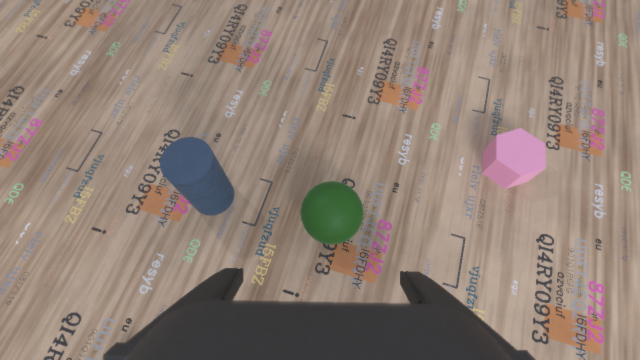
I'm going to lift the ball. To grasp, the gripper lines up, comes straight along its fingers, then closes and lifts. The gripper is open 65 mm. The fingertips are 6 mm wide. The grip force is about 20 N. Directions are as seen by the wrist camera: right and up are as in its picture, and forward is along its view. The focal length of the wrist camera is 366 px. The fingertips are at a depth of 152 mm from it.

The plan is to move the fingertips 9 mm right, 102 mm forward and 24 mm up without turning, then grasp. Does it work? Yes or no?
No
